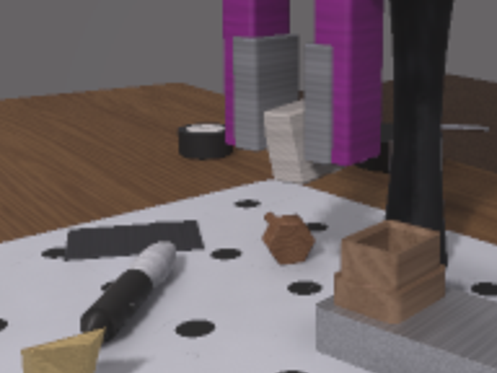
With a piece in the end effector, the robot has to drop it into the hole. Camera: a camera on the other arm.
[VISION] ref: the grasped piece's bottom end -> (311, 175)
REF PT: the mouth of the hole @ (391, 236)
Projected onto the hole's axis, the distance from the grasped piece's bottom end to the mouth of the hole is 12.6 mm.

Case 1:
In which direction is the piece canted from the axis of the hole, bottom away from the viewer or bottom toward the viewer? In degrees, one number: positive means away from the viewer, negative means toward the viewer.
0
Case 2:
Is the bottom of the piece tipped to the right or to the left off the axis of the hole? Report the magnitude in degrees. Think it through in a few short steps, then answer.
Bottom at (311, 175)
20 mm back along its center line: (299, 114)
If it were straight, that would be at (311, 113)
The difference has a component of 12.3 px to the left
At about 3.2 px/mm, that's 12.3 / 3.2 = 3.8 mm
Its rear end leans asin(3.8 / 20) = 11° that way, so its bottom points to the right
So: right, 11°
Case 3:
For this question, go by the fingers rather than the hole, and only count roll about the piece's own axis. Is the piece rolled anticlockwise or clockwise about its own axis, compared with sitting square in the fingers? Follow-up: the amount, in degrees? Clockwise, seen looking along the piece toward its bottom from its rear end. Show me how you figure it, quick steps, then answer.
Across its bottom, its midline runs from (291, 183) to (330, 167)
Square in the fingers, that would run from (295, 183) to (326, 167)
So it's rolled about 13° clockwise
So: clockwise, 13°
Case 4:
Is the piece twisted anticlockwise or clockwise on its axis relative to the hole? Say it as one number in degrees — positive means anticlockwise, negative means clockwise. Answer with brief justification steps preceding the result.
Across its bottom, its midline runs from (291, 183) to (330, 167)
Matched to the hole, that would run from (294, 183) to (327, 167)
So it's rolled about 9° clockwise
So: -9
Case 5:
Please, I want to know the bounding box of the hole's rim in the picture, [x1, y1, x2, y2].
[351, 222, 430, 250]
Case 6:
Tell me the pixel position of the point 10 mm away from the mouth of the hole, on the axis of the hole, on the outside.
(392, 204)
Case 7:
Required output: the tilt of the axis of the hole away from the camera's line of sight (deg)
70°
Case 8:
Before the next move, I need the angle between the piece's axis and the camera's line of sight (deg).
76°
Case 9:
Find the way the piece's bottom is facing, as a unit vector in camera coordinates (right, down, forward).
[0.18, 0.95, 0.24]
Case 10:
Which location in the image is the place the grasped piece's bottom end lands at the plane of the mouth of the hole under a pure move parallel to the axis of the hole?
(311, 212)
